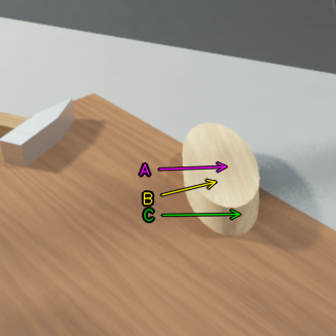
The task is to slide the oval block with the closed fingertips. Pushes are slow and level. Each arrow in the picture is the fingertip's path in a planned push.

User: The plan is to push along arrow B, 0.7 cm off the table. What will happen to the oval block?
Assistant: It slides along with almost no turn.
